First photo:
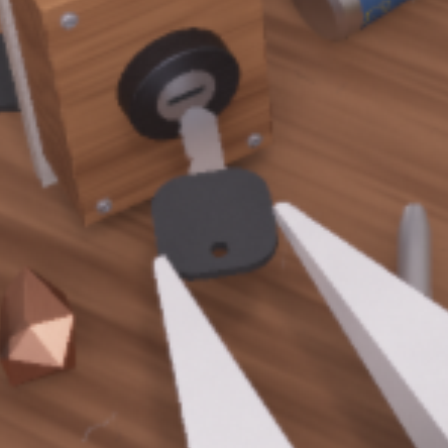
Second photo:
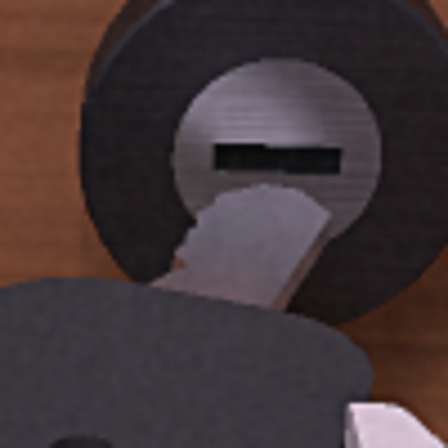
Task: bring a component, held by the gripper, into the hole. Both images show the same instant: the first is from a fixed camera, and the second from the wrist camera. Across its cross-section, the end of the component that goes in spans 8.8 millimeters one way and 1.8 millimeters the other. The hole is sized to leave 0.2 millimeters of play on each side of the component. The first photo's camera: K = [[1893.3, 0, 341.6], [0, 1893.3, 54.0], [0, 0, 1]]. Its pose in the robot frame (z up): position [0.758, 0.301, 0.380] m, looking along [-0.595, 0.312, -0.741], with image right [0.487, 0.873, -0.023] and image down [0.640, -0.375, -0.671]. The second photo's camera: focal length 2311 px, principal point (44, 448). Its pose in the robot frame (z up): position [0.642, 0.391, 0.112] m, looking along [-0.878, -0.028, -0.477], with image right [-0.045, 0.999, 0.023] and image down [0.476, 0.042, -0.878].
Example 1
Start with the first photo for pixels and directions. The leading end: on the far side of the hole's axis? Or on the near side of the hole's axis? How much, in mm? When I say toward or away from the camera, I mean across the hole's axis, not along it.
1.5 mm to the far side
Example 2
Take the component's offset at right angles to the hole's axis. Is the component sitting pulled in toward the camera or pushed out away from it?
Pushed out away from the camera, 1.5 mm.
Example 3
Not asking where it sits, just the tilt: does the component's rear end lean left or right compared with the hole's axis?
Left
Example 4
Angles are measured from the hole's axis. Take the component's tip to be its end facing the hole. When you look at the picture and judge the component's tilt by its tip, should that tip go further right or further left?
The tip should go further left.
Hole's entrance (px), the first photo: (186, 95)
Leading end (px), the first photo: (194, 110)
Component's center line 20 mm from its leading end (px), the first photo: (206, 179)
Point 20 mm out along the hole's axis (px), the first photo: (225, 153)
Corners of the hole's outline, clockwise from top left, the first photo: (167, 100), (203, 84), (204, 91), (168, 106)
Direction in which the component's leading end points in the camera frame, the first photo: [-0.18, -0.75, 0.63]
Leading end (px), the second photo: (280, 199)
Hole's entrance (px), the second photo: (277, 159)
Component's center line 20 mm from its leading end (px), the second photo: (192, 322)
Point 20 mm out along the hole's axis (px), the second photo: (290, 274)
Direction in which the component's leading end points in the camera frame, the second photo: [0.36, -0.47, 0.80]
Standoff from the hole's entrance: 3.7 mm
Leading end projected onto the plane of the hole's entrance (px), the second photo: (278, 179)
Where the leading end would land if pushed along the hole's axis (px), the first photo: (187, 99)
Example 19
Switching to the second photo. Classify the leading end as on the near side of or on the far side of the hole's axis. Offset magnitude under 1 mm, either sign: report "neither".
Far side
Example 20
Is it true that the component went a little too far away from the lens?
Yes
